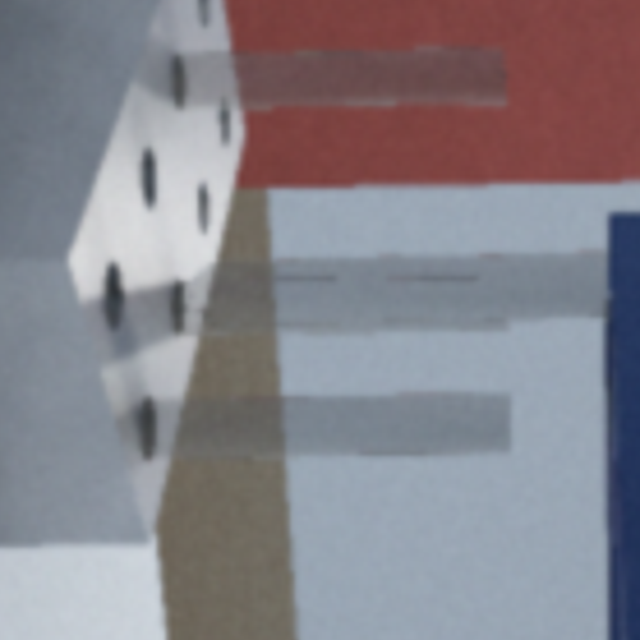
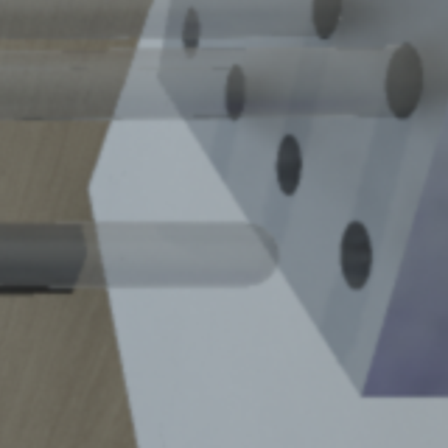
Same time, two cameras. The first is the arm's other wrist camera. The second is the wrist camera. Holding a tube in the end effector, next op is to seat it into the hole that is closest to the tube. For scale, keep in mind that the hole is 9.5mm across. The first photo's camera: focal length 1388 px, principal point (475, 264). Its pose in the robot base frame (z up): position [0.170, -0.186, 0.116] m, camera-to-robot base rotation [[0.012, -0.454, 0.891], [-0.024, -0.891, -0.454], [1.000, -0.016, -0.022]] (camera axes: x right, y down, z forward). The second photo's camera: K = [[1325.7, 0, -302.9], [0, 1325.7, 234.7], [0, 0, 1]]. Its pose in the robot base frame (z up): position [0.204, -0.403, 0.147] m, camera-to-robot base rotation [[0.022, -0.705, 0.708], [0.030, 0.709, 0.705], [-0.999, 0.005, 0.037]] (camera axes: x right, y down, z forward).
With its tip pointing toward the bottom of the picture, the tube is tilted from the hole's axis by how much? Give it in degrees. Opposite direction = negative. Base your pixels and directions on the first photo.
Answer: 0

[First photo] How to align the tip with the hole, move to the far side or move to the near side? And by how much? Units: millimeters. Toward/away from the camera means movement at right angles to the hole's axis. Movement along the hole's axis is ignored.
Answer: 0.1 mm to the near side

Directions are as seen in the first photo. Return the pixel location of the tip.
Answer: (192, 293)

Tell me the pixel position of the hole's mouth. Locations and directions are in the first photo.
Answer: (113, 295)

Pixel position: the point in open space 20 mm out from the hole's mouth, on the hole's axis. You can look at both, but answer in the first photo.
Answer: (264, 293)

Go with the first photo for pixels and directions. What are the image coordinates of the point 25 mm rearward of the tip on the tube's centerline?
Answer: (381, 289)

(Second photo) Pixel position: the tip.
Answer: (276, 254)

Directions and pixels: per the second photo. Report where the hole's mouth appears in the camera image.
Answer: (355, 255)

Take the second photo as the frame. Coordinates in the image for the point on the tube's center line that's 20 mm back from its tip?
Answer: (127, 254)

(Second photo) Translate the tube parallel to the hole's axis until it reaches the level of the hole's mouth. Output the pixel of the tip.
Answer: (355, 254)

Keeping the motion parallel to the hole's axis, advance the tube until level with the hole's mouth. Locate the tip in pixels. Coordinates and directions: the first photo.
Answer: (113, 295)

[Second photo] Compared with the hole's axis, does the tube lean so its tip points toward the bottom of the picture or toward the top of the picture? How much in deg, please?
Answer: 0°
